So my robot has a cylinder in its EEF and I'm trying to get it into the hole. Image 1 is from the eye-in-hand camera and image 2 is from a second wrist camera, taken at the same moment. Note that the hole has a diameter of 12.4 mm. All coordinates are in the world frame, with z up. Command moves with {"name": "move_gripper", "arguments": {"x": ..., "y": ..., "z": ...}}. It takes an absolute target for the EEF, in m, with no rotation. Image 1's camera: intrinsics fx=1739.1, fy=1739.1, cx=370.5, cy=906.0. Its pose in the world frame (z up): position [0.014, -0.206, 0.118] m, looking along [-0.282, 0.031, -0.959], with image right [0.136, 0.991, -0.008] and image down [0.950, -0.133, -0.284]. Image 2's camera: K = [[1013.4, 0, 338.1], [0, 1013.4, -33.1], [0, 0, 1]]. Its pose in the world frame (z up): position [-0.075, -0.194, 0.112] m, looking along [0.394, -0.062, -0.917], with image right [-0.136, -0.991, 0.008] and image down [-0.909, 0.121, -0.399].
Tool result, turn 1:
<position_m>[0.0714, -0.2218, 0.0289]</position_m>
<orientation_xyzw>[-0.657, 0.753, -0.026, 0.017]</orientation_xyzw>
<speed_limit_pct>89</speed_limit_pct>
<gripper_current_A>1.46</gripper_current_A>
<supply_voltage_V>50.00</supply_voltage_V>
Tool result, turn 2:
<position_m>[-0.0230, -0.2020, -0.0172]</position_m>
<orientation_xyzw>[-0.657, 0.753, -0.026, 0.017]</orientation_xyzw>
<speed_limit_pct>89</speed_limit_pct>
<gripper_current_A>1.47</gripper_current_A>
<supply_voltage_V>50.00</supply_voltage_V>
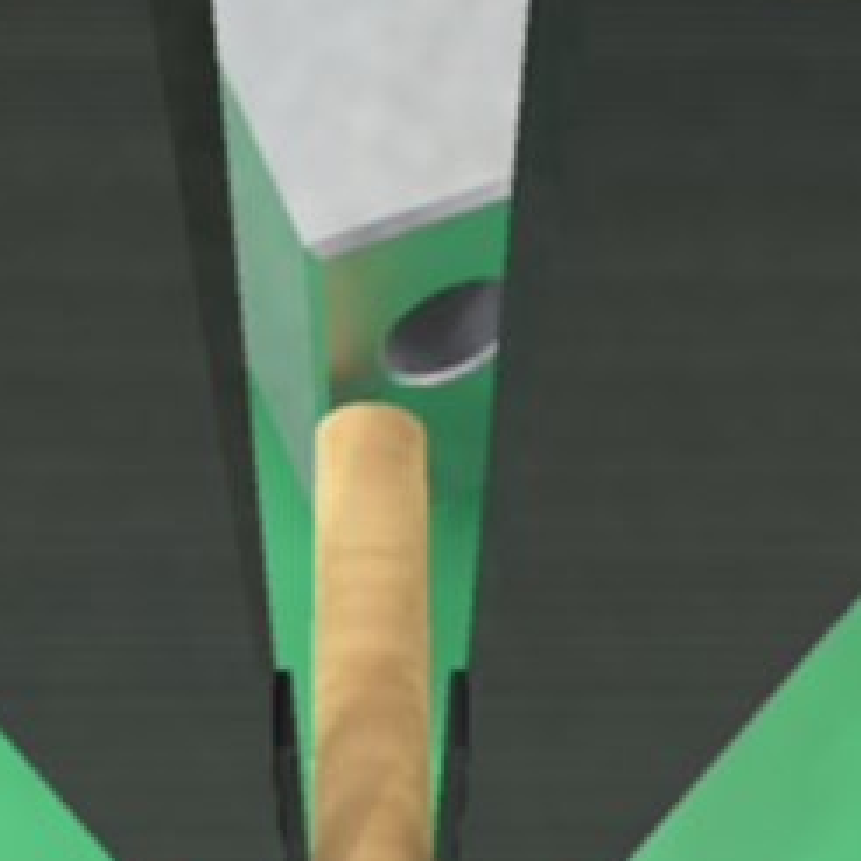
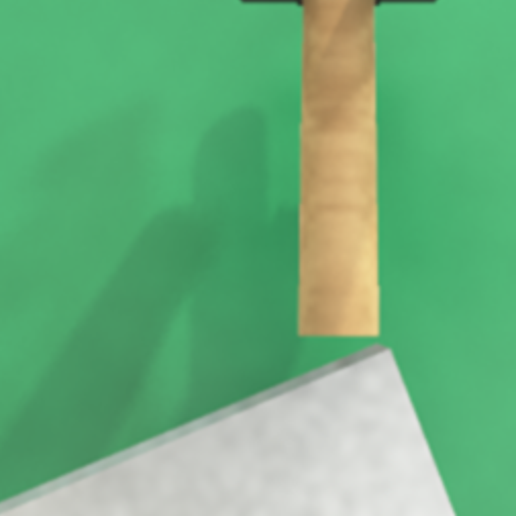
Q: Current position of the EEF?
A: [-0.0230, -0.2020, -0.0172]
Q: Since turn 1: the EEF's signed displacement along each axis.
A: [-0.0944, 0.0198, -0.0461]
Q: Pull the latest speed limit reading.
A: 89%
